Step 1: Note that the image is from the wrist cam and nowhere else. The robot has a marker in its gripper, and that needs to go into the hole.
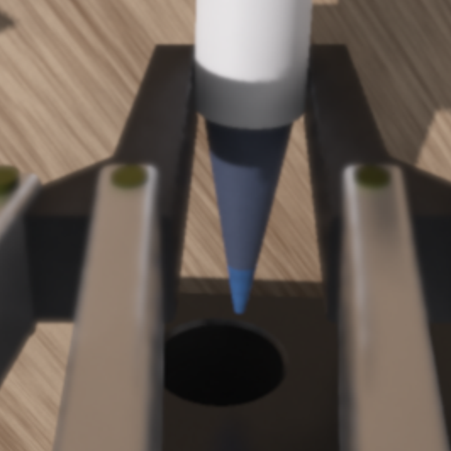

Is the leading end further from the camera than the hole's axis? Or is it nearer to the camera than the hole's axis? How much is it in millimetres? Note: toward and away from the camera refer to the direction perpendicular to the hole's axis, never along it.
Nearer, 2 mm
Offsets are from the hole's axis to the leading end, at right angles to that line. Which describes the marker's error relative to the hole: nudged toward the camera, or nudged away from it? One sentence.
It's nudged toward the camera.
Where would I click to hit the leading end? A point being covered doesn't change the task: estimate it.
[239, 310]
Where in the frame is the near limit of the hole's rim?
[216, 403]
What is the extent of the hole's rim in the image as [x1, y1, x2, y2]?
[154, 320, 283, 403]
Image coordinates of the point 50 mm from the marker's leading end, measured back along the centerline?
[252, 41]
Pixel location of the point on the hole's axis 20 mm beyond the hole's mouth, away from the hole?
[223, 263]
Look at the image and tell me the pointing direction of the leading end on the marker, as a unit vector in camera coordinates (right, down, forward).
[-0.04, 0.95, 0.31]
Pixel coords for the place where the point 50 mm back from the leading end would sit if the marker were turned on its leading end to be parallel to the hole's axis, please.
[252, 41]
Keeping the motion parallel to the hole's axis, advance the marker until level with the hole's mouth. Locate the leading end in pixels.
[237, 367]
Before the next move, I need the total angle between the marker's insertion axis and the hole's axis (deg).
0 degrees
